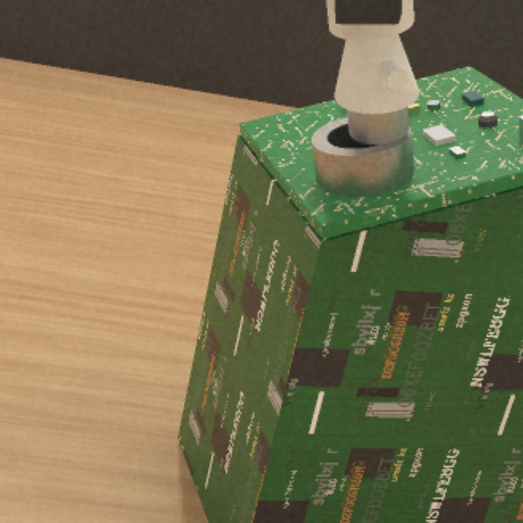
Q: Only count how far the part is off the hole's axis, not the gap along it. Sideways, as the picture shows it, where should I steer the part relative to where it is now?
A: Further left
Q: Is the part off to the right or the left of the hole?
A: It's off to the right.
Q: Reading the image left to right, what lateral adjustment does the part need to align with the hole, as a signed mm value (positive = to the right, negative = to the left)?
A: -5.3 mm
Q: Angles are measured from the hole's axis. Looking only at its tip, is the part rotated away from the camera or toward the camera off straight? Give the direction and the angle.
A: Away from the camera, 4°
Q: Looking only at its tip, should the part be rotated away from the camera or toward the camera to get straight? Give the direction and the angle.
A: Toward the camera, 4°
